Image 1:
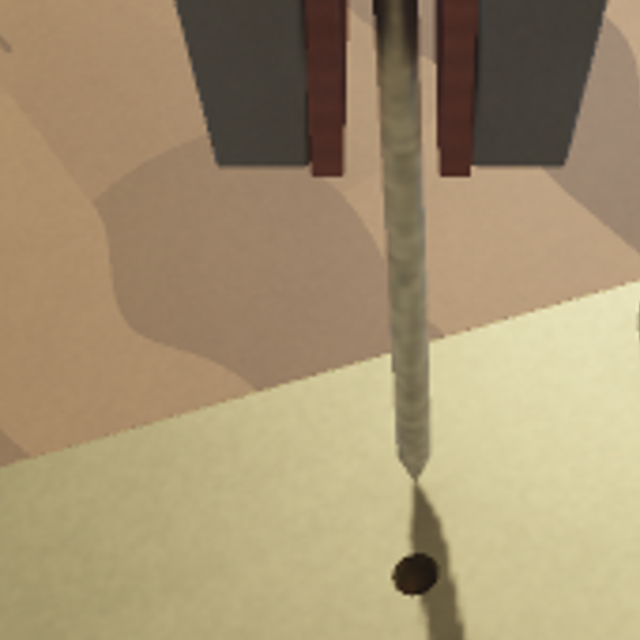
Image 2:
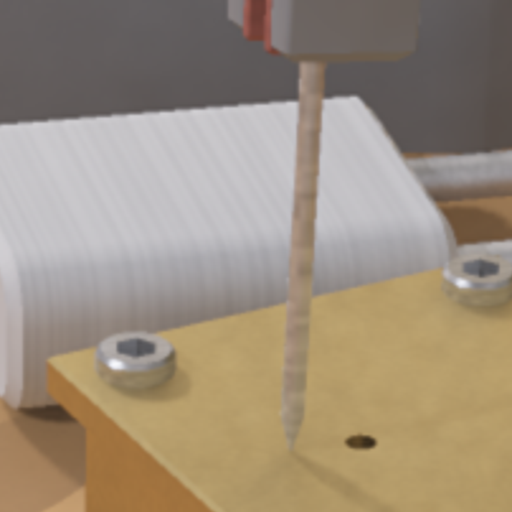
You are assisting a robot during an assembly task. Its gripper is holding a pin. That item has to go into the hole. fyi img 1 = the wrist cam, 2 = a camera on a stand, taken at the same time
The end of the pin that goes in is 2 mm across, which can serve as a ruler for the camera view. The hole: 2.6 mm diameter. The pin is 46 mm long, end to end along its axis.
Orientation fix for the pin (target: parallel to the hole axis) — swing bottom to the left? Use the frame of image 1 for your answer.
No
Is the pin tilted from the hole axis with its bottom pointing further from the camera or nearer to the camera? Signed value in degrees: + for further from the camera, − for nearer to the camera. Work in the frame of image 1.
7
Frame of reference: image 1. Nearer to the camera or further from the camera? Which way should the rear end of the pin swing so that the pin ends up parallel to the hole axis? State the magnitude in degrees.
Further, 7 degrees
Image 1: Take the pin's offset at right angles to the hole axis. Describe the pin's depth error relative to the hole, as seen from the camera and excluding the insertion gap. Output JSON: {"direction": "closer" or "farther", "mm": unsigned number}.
{"direction": "farther", "mm": 5.8}
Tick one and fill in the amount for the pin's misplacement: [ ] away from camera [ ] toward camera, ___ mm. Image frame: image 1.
Away from camera, 5.8 mm
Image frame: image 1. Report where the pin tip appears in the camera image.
[415, 479]
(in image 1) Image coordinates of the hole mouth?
[415, 574]
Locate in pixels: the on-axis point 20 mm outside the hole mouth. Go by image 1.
[335, 342]
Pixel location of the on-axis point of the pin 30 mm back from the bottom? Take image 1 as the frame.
[401, 135]
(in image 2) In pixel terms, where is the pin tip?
[290, 449]
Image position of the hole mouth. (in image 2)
[361, 442]
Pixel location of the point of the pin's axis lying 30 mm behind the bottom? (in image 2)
[311, 90]
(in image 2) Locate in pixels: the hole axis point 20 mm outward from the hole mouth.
[370, 221]
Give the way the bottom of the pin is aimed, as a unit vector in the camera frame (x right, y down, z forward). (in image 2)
[-0.08, 0.97, 0.25]
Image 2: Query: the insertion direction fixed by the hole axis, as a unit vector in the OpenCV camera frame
[-0.07, 0.90, 0.42]
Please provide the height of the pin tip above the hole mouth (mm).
0.2 mm
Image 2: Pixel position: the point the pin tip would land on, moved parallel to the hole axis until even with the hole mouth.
[290, 451]
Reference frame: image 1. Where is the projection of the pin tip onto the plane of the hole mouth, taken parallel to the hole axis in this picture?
[415, 481]
